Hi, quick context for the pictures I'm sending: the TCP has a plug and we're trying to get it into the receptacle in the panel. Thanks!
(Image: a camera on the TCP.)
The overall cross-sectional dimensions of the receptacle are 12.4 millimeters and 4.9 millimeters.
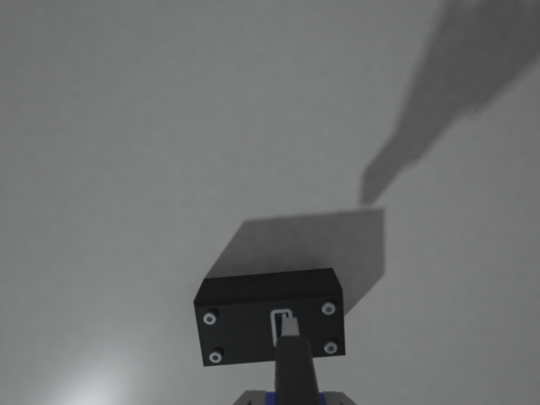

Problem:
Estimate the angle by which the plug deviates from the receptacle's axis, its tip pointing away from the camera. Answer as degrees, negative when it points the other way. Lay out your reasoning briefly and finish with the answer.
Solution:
If it were straight, the plug would be seen about 36° from end-on
It's seen about 36° from end-on
Its rear end leans 36 - 36 = 0°
=> 0
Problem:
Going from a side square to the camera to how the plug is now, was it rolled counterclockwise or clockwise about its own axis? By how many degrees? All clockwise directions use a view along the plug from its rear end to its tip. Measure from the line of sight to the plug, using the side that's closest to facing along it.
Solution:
clockwise, 7°
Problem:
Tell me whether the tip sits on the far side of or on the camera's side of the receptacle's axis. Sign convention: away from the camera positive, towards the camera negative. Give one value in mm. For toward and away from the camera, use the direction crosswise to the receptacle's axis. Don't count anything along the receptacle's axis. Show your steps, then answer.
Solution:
Tip at (288, 334), receptacle at (282, 328)
Gap along the axis ≈ 9.9 mm
Pushed straight in, it lands at (287, 316)
Its miss has a component of 12.1 px towards the camera
Scale that way ≈ 2.6 px/mm
Offset = 12.1 / 2.6 = 4.7 mm
=> -4.7
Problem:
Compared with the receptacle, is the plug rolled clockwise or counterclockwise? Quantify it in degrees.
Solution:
clockwise, 6°
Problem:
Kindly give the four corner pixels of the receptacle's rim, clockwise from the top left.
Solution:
(274, 313), (288, 311), (291, 343), (277, 344)
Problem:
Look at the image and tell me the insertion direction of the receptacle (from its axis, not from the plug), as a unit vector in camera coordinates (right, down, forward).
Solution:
[0.00, -0.21, 0.98]
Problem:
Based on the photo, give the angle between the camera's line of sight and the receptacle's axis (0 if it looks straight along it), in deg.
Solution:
35°
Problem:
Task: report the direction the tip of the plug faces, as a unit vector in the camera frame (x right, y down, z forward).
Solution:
[0.00, -0.21, 0.98]
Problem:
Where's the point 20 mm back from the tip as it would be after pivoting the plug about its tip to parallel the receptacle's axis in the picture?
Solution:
(293, 386)
